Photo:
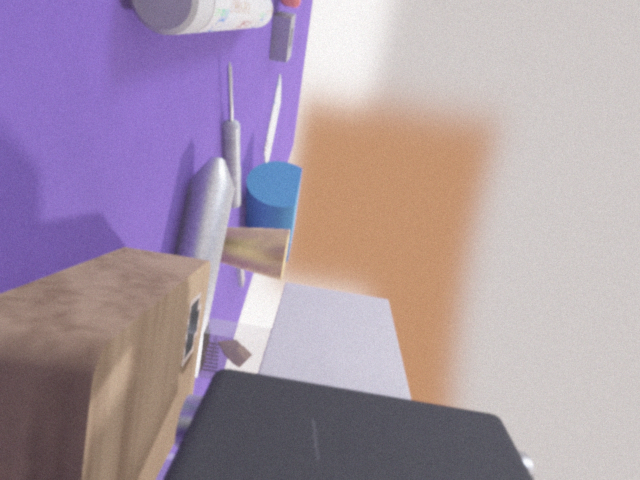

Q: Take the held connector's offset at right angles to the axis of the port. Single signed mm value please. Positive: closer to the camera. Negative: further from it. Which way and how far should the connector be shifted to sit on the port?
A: 4.0
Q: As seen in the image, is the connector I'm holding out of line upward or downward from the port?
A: downward
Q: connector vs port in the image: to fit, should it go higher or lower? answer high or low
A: high
